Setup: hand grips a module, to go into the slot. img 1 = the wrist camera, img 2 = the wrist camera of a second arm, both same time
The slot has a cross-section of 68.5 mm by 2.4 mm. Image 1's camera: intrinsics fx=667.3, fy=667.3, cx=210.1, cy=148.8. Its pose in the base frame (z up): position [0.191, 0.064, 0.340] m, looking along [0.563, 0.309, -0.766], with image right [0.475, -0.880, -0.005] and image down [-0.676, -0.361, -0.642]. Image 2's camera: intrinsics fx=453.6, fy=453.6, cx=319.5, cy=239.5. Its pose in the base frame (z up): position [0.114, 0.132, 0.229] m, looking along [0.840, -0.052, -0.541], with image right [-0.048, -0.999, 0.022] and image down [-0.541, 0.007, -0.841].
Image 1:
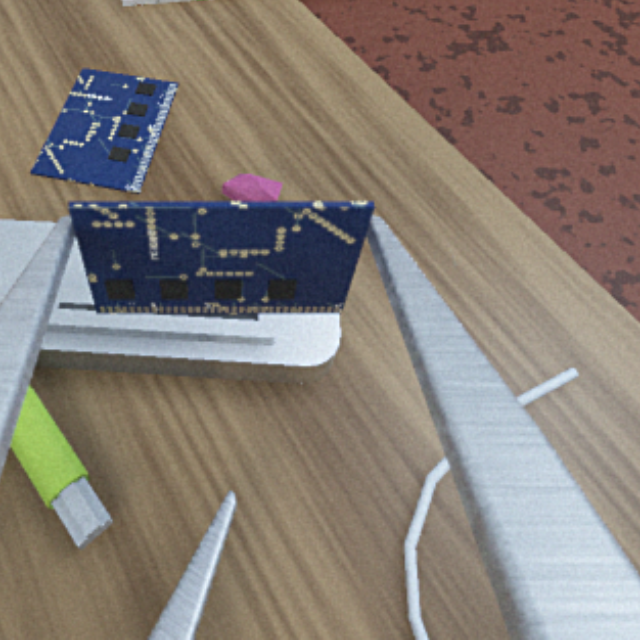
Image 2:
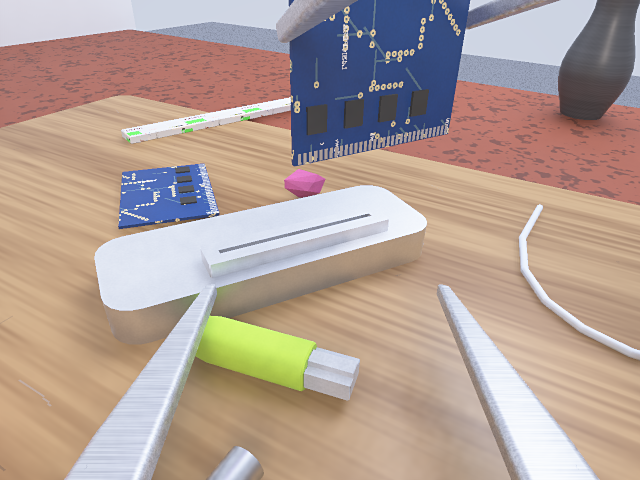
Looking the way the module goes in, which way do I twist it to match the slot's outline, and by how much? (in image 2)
Clockwise, 4°
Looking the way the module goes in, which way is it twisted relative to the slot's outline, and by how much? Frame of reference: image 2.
Counterclockwise, 4°
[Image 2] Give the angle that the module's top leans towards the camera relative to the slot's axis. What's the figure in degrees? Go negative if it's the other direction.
-1
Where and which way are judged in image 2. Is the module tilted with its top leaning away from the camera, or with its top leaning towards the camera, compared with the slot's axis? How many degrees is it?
Away, 1 degree
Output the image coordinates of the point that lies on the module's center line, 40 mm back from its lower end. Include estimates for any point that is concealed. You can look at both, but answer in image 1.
x=220, y=228
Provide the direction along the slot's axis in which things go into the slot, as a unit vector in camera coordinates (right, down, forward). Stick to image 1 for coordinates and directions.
[0.00, 0.64, 0.77]
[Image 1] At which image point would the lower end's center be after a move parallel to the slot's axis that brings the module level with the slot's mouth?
x=218, y=366
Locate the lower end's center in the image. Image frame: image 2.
x=377, y=148
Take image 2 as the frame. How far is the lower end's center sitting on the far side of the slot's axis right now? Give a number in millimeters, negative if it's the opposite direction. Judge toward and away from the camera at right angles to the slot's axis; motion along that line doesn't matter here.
-4.6
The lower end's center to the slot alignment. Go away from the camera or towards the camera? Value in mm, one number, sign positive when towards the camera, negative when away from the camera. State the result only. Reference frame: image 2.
-4.6
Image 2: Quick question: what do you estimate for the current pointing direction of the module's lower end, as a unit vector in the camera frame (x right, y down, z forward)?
[-0.01, 0.85, 0.52]
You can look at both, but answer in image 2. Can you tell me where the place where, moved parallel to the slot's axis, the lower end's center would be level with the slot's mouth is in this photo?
x=368, y=240
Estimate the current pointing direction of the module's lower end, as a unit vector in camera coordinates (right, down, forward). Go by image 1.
[0.00, 0.66, 0.75]
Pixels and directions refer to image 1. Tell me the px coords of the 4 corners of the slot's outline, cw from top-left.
x=61, y=302, x=256, y=314, x=256, y=320, x=59, y=308
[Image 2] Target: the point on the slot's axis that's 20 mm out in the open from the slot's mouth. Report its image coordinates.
x=300, y=188
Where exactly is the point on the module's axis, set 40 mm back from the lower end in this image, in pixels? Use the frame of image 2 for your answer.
x=387, y=24
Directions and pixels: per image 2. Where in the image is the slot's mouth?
x=300, y=231
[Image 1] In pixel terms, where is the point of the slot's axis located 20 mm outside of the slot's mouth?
x=153, y=282
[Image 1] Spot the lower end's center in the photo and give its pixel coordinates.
x=219, y=311
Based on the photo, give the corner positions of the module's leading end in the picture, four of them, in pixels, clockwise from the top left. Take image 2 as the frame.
x=295, y=164, x=442, y=133, x=445, y=134, x=297, y=166
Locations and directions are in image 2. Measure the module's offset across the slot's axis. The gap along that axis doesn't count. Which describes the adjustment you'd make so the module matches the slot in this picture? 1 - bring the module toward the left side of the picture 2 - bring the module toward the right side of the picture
1
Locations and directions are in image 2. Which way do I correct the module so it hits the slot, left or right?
left
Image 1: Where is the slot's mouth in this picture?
x=158, y=311
